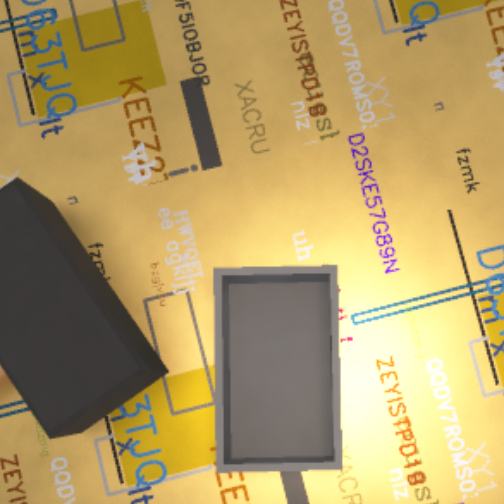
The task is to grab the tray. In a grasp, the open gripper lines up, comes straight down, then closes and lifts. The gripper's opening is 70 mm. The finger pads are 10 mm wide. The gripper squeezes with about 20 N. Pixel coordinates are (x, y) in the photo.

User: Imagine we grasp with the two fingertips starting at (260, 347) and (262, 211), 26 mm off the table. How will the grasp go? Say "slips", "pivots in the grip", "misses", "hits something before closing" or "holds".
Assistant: holds
